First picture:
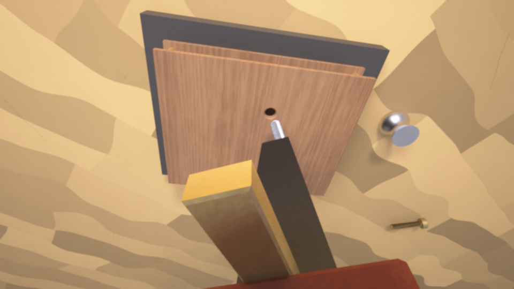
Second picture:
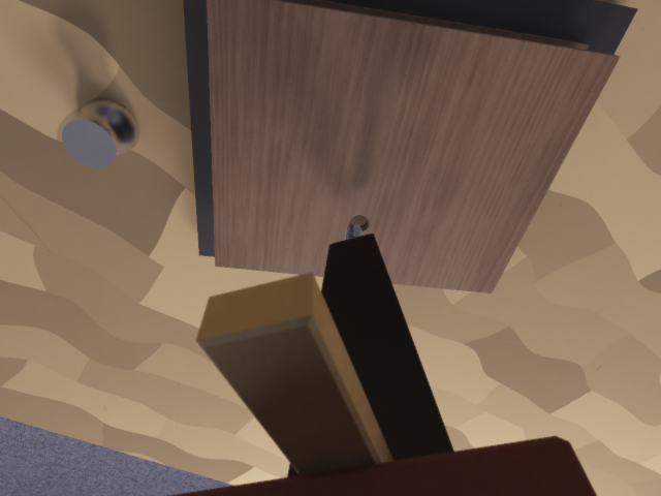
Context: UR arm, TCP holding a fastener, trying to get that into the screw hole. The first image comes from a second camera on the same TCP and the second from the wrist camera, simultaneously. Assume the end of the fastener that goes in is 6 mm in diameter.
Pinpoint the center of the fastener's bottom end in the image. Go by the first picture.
[275, 123]
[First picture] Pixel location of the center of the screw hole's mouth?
[270, 113]
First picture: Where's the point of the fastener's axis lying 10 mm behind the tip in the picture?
[278, 134]
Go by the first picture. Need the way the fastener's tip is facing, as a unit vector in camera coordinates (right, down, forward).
[-0.14, -0.69, 0.71]
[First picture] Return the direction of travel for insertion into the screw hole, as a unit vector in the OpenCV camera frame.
[-0.02, -0.60, 0.80]
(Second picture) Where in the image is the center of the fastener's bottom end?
[354, 230]
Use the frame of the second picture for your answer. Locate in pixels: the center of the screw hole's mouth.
[359, 223]
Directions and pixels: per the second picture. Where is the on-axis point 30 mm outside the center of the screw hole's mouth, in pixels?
[366, 273]
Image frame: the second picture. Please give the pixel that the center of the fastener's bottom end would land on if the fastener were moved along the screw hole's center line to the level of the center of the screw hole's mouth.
[352, 218]
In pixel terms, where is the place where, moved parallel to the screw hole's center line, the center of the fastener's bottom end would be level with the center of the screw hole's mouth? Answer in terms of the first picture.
[274, 116]
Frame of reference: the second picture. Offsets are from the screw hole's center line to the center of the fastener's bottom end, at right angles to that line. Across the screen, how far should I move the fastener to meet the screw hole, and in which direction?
2.3 mm to the right
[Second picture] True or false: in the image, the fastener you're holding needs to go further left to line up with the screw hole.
False
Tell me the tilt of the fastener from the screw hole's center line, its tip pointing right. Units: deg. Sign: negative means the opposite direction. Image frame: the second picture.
+6
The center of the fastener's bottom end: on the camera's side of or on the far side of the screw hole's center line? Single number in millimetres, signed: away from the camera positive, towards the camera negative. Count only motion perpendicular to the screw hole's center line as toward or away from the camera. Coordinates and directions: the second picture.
-2.7
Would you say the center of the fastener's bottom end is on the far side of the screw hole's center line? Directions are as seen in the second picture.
No
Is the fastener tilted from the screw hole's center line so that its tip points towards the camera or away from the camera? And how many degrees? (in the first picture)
8° towards
